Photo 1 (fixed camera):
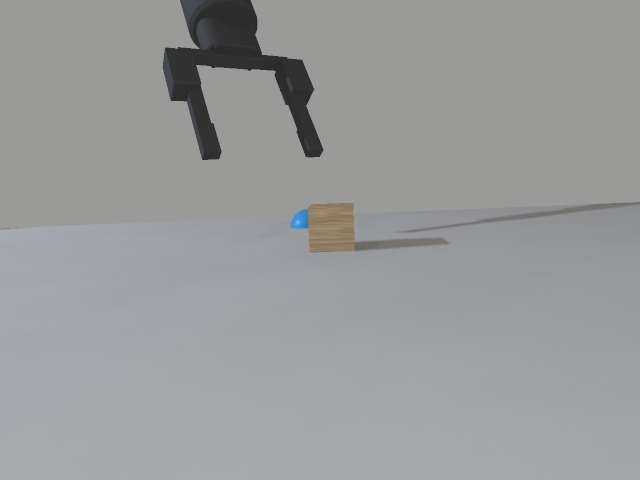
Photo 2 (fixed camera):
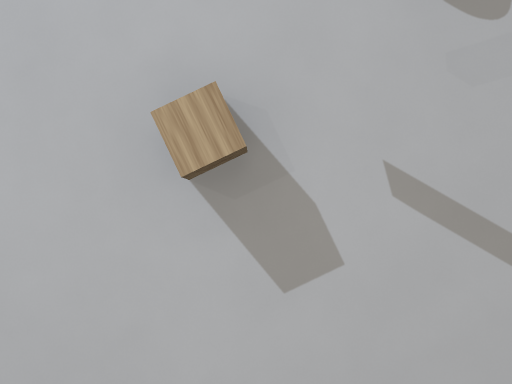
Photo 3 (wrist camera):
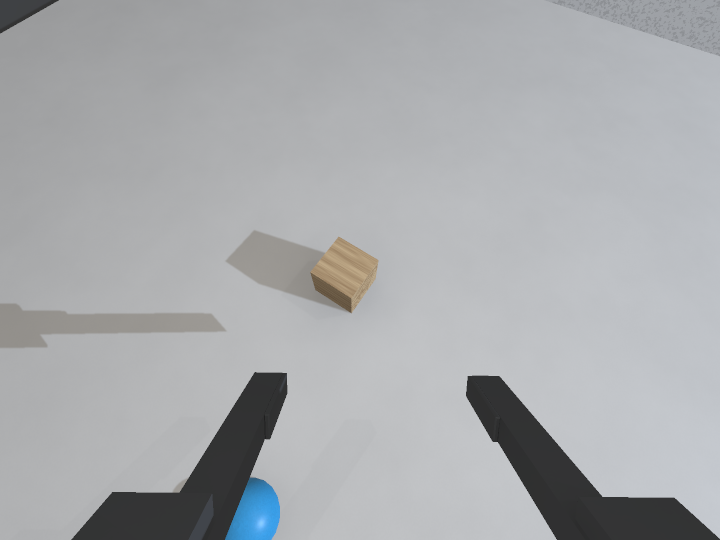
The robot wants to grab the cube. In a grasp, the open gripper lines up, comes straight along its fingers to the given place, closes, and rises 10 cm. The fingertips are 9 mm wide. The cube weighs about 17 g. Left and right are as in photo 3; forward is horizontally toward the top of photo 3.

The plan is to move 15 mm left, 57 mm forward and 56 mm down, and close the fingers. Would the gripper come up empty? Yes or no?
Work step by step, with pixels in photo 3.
Open fingertips: (288, 298) and (404, 300)
Their height above the table: 13 mm
Way in: clear.
The fingers overlap it by 15 mm from their tips.
They meet a corner or a slope.
That's too steep for friction to hold.
Answer: Yes

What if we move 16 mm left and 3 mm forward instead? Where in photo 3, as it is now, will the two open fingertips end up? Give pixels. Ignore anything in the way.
(250, 376) and (428, 378)
